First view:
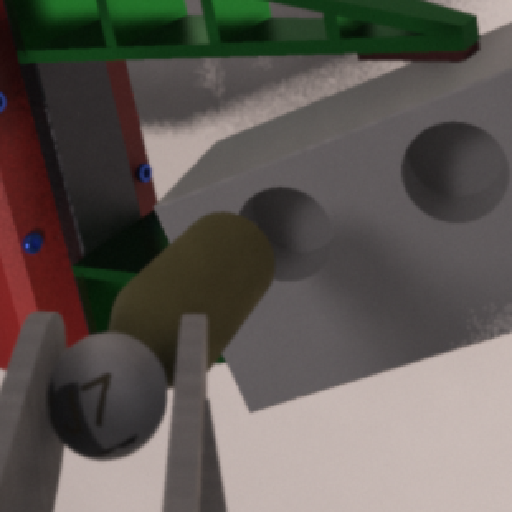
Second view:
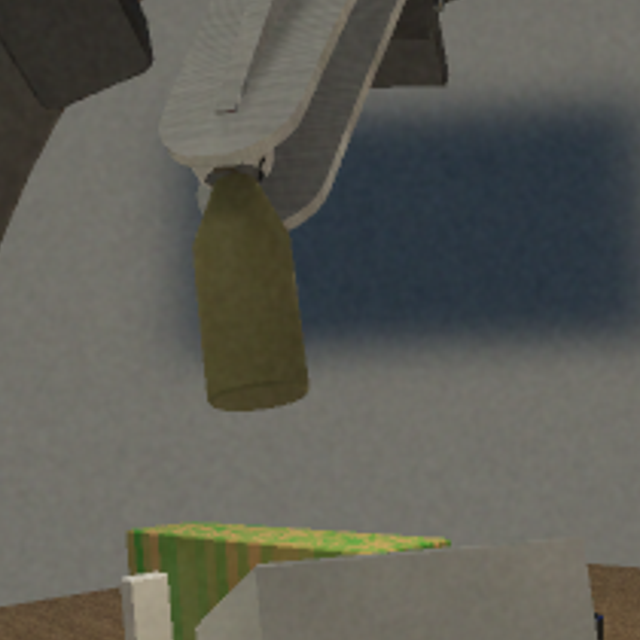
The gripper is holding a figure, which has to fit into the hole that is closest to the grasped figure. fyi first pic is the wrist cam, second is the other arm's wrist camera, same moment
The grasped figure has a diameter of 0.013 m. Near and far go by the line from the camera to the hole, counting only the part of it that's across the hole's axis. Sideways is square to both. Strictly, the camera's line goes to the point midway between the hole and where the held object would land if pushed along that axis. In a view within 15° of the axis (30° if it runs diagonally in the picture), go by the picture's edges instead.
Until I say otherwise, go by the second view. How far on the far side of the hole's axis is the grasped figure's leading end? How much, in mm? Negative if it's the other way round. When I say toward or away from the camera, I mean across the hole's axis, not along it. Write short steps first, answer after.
The second view: leading end at (259, 399), hole at (324, 577)
The first view: leading end at (228, 258), hole at (284, 234)
Let g be the gap along the axis, d the offset away from the second view's camera, and s the offset to the right in the second view
s ≈ -5.7 mm
In the second view it looks 23.1 mm out along the axis: 0.99 g - 0.11 d = 23.1
In the first view it looks -5.0 mm across the axis (right is positive): 0.79 d + 0.62 s = -5.0
Solving: g = 23.1 mm, d = -1.9 mm
Answer: -1.9
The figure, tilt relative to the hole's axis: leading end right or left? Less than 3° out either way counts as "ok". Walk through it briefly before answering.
Leading end at (259, 399)
30 mm back along its center line: (235, 189)
If it were straight, that would be at (241, 198)
The difference has a component of 4.5 px left
At about 7.31 px/mm, that's 4.5 / 7.31 = 0.6 mm
Its back end leans asin(0.6 / 30) = 1° that way, so its leading end points right
Answer: ok
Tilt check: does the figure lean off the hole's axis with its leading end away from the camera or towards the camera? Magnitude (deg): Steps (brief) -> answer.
Leading end at (259, 399)
30 mm back along its center line: (235, 189)
If it were straight, that would be at (241, 198)
The difference has a component of 10.3 px towards the camera
At about 3.88 px/mm, that's 10.3 / 3.88 = 2.7 mm
Its back end leans asin(2.7 / 30) = 5° that way, so its leading end points away from the camera
Answer: Away, 5°
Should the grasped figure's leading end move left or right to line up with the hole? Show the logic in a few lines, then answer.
Leading end at (259, 399), hole at (324, 577)
Gap along the axis ≈ 23.0 mm
Pushed straight in, it lands at (278, 580)
Its miss has a component of 46.8 px left
Scale that way ≈ 8.22 px/mm
Offset = 46.8 / 8.22 = 5.7 mm
Answer: Right
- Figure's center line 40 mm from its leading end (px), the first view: (87, 417)
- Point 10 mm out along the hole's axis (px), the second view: (315, 497)
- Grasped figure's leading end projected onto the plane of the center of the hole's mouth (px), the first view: (264, 201)
